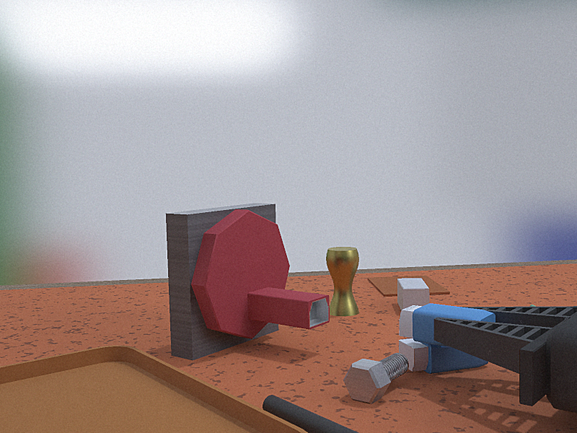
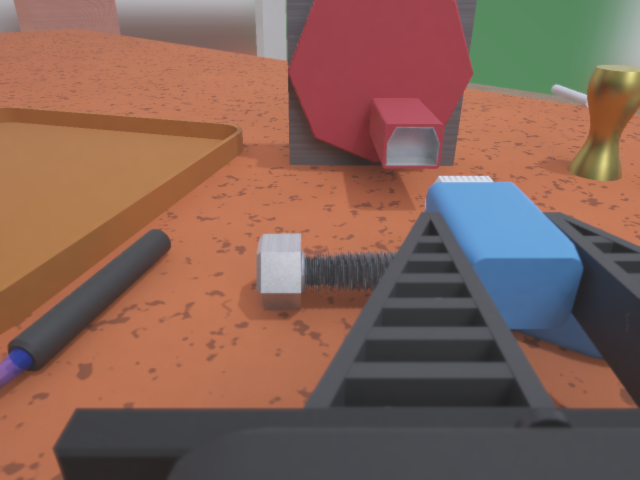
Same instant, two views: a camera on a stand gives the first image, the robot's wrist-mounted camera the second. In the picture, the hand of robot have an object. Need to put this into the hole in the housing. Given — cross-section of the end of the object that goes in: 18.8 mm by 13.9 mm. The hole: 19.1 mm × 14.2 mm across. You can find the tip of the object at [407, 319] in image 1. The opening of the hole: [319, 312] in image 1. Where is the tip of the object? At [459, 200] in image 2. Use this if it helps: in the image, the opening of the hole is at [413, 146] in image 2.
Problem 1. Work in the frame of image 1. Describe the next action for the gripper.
Move the object 3.0 mm down in the image and 0.6 mm closer to the camera. Then guide it straight in.
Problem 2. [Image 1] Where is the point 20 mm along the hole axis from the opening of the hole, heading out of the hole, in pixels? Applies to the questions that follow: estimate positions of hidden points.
[346, 316]
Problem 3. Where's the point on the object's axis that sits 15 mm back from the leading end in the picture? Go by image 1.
[431, 323]
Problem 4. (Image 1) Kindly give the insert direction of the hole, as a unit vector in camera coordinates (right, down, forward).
[-0.79, -0.04, 0.61]
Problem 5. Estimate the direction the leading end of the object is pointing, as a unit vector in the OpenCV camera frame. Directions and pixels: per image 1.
[-0.78, -0.04, 0.63]
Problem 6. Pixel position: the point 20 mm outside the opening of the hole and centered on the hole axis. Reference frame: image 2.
[424, 163]
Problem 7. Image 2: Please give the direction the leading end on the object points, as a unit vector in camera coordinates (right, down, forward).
[0.00, -0.46, 0.89]
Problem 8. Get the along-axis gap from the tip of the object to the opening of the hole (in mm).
59.0 mm
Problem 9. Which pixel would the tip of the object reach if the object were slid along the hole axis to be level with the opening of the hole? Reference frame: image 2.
[417, 139]
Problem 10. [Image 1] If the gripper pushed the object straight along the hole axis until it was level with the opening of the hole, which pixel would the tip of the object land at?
[320, 307]
